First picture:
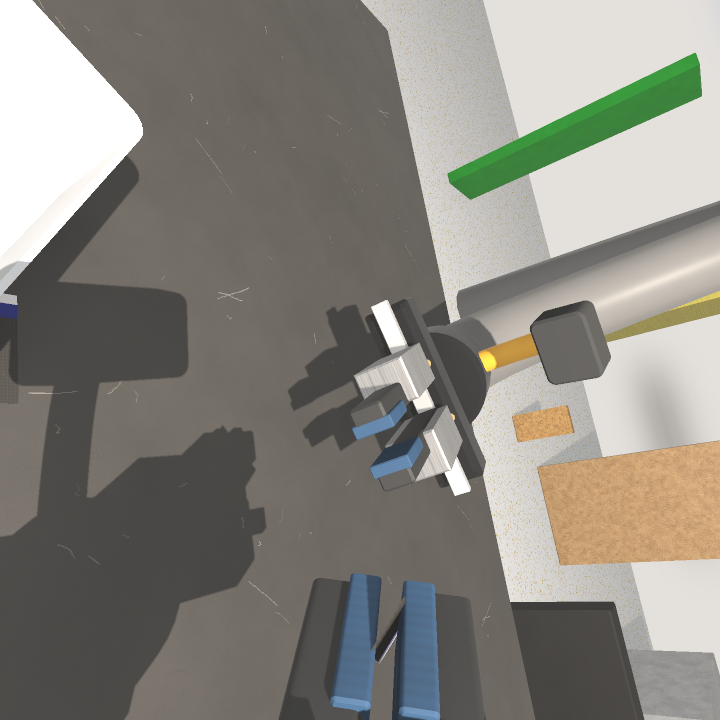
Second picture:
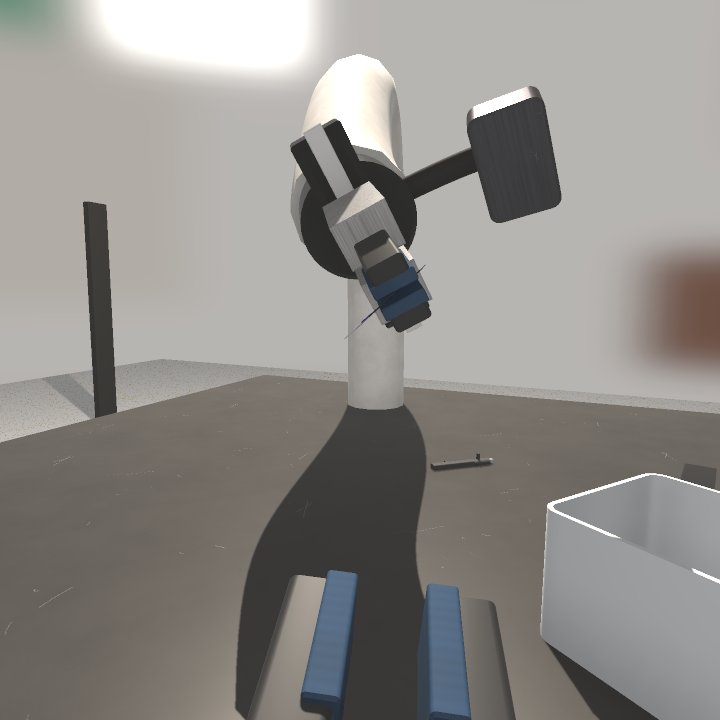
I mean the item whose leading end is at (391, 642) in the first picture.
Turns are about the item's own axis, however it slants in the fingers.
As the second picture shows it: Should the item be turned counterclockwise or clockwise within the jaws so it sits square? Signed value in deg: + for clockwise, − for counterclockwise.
28.7
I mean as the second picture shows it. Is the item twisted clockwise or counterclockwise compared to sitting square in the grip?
counterclockwise
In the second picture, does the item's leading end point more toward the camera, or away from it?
toward
